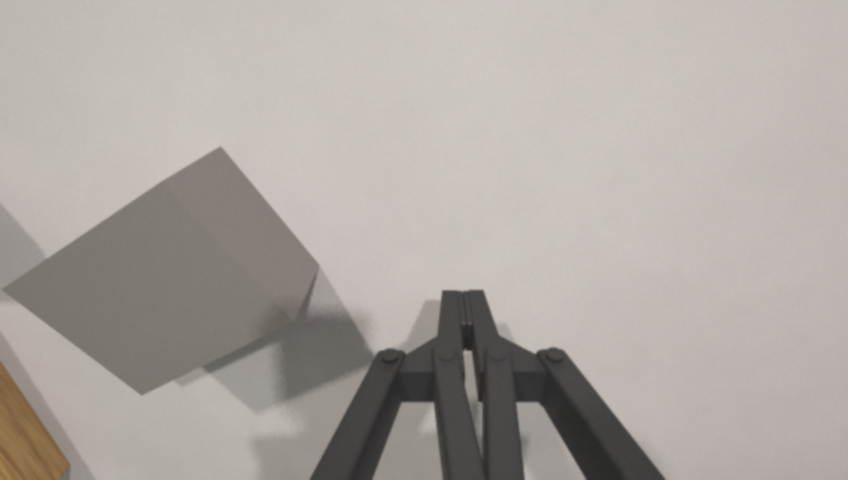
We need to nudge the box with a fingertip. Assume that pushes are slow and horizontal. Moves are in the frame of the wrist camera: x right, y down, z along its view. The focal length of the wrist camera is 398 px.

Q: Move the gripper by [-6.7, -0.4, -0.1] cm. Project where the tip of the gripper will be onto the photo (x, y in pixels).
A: [269, 291]

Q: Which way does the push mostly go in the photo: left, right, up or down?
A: left

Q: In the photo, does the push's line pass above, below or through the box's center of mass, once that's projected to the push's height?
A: Through it

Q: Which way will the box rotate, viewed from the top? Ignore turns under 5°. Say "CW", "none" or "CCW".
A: none
